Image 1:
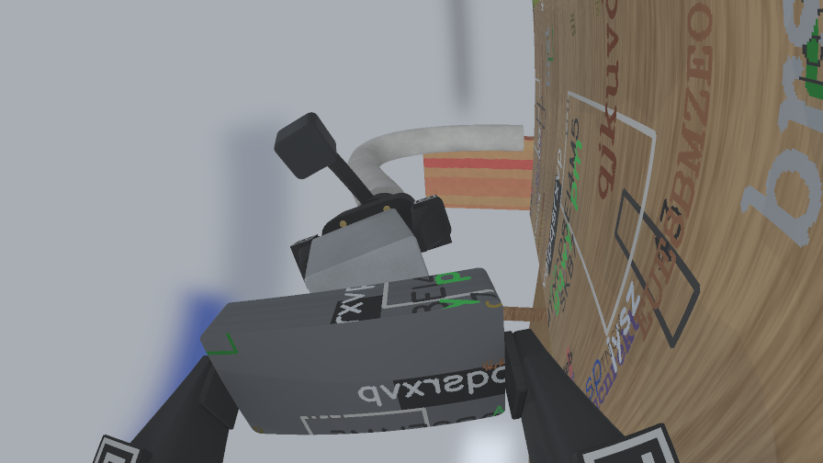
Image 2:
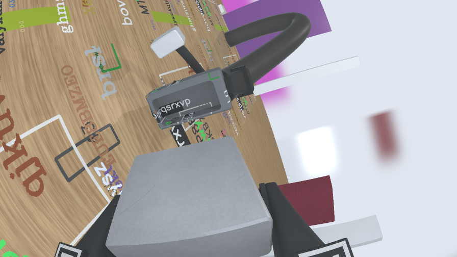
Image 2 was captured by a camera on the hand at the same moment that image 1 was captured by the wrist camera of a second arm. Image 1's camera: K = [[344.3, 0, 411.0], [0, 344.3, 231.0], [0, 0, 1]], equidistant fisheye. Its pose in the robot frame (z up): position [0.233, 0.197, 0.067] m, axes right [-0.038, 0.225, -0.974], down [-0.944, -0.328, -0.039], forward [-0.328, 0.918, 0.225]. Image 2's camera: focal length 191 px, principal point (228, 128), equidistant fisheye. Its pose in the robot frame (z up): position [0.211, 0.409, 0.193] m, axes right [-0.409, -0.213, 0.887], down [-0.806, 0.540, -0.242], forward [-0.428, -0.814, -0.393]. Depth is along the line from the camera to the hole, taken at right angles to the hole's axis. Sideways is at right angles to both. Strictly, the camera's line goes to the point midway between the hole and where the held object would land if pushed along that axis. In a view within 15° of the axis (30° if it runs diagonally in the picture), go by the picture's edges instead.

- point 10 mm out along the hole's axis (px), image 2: (183, 108)
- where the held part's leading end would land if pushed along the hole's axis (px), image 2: (201, 115)
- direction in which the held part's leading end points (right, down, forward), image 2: [-0.19, -0.40, 0.90]
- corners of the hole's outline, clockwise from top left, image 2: (150, 100), (212, 79), (222, 108), (162, 126)

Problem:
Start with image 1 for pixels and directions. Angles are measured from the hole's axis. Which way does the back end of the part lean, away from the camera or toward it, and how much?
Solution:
Away from the camera, 4 degrees.

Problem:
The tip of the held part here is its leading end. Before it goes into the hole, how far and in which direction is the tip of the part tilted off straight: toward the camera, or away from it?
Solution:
4° toward the camera
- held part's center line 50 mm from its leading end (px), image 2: (190, 236)

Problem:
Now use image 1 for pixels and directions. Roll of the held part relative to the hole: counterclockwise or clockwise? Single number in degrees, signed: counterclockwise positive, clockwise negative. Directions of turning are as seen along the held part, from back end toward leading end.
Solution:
-9

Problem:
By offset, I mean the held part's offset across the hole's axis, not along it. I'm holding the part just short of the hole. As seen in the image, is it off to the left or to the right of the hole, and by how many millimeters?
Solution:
To the left, 4.2 mm

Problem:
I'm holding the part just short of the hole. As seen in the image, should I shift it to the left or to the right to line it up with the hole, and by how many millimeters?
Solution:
To the right, 4.2 mm

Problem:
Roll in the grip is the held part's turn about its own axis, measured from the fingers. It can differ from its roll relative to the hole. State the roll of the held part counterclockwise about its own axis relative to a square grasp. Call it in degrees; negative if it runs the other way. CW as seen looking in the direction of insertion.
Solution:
0

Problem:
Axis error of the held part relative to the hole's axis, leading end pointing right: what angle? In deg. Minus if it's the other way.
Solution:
10

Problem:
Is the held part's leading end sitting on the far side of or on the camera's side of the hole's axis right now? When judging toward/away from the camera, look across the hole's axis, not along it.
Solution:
far side

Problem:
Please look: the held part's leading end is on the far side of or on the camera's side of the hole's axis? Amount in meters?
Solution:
far side, 0.0170 m
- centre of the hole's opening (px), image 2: (185, 104)
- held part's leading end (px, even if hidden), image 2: (187, 164)
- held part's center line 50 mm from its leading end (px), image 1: (360, 246)
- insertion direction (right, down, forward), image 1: [0.02, 0.33, -0.94]
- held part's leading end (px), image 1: (368, 280)
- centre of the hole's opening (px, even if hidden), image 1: (367, 345)
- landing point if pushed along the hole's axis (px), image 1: (347, 383)
